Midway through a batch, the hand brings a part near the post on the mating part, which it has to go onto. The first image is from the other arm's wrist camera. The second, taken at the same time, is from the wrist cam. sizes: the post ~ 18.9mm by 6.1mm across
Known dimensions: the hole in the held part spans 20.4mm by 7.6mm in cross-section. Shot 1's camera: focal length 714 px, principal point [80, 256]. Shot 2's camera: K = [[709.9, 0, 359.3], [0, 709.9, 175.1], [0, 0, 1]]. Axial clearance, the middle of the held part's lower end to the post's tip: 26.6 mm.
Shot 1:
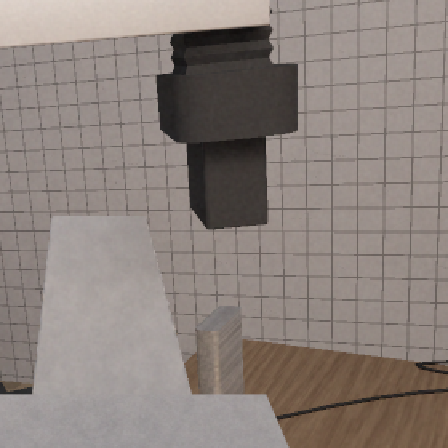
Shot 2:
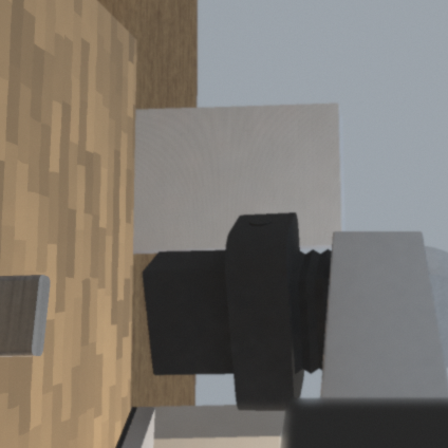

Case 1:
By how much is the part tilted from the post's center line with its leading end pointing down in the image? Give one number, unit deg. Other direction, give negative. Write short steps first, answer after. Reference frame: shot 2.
Leading end at [156, 312]
50 mm back along its center line: [362, 308]
If it were straight, that would be at [362, 306]
The difference has a component of 1.5 px down in the image
At about 4.23 px/mm, that's 1.5 / 4.23 = 0.4 mm
Its rear end leans asin(0.4 / 50) = 0° that way
=> 0

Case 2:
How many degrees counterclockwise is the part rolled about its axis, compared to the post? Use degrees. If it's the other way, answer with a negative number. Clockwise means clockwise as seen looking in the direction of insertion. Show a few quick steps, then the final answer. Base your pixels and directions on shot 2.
Across its leading end, its midline runs from [150, 260] to [161, 362]
Matched to the post, that would run from [159, 257] to [152, 369]
So it's rolled about 31° counterclockwise
=> 31

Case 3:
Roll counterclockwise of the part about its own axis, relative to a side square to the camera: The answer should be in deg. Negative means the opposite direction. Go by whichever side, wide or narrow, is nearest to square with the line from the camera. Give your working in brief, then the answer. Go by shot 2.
Across its leading end, its midline runs from [150, 260] to [161, 362]
Square to the camera, that would run from [157, 256] to [154, 369]
So it's rolled about 25° counterclockwise
=> 25

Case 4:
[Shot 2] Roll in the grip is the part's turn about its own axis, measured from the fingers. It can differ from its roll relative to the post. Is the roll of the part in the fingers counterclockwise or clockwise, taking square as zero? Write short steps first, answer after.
Across its leading end, its midline runs from [150, 260] to [161, 362]
Square in the fingers, that would run from [147, 263] to [163, 358]
So it's rolled about 9° clockwise
=> Clockwise

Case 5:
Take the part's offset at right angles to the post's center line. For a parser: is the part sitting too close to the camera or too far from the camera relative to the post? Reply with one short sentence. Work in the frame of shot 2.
It is too far from the camera.
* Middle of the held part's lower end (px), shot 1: [226, 215]
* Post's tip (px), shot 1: [218, 317]
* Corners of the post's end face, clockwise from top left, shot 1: [193, 329], [220, 304], [242, 306], [216, 332]
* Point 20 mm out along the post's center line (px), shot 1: [215, 241]
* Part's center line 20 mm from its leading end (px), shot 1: [222, 132]
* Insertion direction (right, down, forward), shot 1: [0.09, 0.96, 0.25]
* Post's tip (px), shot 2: [41, 315]
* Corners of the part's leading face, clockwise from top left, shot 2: [159, 250], [169, 349], [152, 377], [141, 271]
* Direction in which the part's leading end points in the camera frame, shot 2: [-1.00, 0.02, 0.03]
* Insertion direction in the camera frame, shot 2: [-1.00, 0.03, 0.02]
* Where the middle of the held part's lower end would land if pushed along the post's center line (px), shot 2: [47, 315]
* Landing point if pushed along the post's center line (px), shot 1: [230, 318]

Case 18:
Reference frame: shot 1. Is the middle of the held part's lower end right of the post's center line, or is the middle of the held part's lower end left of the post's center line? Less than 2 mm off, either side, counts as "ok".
Right

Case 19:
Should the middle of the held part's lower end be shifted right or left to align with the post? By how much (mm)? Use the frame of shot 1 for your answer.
3.0 mm left
